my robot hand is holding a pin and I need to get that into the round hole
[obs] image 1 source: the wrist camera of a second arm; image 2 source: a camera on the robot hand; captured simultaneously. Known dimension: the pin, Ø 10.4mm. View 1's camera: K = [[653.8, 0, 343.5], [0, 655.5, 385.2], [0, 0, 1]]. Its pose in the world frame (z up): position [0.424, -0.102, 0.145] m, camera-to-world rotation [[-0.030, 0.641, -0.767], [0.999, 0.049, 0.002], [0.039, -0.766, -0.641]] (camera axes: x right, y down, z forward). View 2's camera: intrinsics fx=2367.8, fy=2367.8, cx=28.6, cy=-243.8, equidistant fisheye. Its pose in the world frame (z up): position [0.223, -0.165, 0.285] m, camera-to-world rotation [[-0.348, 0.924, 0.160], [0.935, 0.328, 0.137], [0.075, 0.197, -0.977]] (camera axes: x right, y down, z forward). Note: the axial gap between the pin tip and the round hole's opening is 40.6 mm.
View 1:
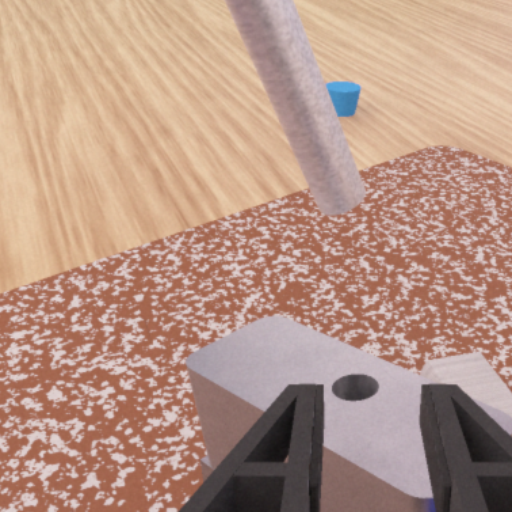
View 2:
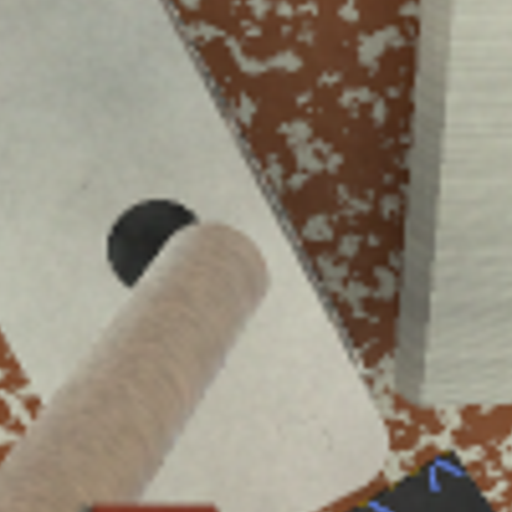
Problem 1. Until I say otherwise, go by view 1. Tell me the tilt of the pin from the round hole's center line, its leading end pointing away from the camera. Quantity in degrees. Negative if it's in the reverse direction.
+13.4
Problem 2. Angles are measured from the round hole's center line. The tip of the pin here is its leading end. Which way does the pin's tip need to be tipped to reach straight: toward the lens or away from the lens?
Toward the lens, by 13.4°.
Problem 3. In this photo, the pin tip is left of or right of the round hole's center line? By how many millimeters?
0.1 mm left
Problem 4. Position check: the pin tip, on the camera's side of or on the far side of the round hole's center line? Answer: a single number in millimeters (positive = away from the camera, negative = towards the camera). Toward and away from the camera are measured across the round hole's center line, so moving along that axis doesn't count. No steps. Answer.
+9.5
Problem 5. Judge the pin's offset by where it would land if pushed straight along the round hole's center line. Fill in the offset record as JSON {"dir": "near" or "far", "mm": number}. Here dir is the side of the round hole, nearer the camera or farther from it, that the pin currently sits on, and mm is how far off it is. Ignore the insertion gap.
{"dir": "far", "mm": 9.5}
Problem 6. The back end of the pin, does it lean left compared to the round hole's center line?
yes
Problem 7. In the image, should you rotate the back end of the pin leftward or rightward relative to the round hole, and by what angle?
Rightward, 16.7°
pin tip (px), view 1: (341, 199)
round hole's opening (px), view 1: (355, 387)
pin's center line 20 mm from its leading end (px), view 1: (304, 110)
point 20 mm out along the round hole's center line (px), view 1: (350, 309)
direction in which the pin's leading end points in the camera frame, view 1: [0.34, 0.62, 0.70]
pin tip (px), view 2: (213, 274)
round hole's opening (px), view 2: (157, 247)
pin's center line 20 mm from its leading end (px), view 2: (151, 366)
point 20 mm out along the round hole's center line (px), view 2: (169, 301)
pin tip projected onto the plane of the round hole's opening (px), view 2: (182, 167)
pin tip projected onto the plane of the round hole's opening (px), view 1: (353, 365)
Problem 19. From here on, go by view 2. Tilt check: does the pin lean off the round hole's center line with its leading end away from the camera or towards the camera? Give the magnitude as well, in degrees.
2.5° towards
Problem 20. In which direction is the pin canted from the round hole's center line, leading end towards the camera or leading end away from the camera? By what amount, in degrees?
2.5° towards
